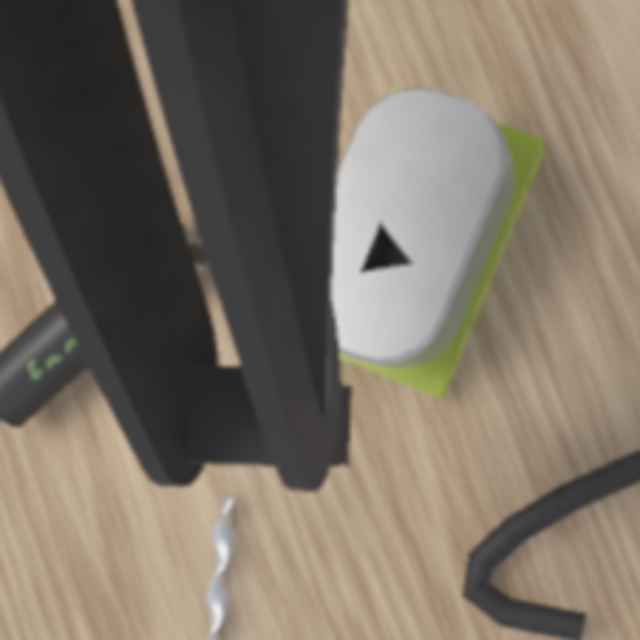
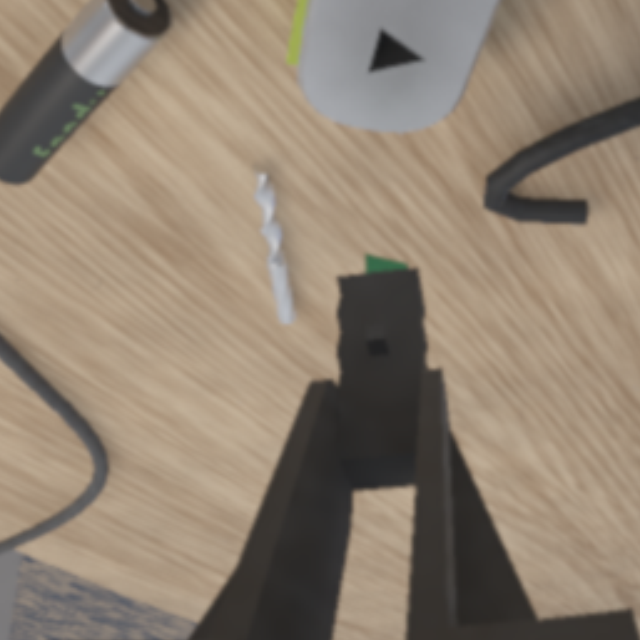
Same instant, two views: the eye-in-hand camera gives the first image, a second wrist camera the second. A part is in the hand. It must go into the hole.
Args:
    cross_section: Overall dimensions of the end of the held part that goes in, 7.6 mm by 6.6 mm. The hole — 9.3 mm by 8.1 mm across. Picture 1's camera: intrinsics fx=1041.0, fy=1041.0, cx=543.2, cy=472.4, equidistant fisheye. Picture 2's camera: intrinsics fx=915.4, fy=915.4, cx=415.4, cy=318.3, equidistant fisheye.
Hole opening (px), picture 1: (384, 253)
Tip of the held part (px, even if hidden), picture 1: (315, 426)
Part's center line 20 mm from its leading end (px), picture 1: (278, 420)
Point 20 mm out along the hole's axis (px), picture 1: (354, 231)
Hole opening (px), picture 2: (391, 53)
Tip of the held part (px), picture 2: (381, 265)
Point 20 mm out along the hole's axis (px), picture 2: (389, 147)
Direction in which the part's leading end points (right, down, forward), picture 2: [-0.05, -0.81, 0.59]
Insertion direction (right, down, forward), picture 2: [-0.01, -0.83, 0.55]
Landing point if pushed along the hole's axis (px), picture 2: (383, 178)
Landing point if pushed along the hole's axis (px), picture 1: (348, 425)

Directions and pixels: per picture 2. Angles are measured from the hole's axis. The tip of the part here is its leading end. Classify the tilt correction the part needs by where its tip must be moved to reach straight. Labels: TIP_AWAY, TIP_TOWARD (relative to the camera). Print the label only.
TIP_TOWARD

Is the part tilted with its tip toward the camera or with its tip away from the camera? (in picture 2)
It's tilted 3° with its tip away from the camera.

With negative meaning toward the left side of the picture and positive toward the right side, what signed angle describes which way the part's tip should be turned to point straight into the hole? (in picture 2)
+2°

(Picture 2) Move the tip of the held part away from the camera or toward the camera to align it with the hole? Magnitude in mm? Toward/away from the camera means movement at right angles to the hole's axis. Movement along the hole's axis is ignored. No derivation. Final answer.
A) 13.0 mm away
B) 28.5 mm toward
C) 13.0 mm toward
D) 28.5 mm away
B

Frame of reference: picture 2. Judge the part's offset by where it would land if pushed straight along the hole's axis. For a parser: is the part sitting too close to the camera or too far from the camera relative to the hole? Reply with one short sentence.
It is too far from the camera.

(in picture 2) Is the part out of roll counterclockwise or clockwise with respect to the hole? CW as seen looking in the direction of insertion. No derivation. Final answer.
Counterclockwise

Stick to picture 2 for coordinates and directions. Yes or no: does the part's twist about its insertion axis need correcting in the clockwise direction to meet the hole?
Yes
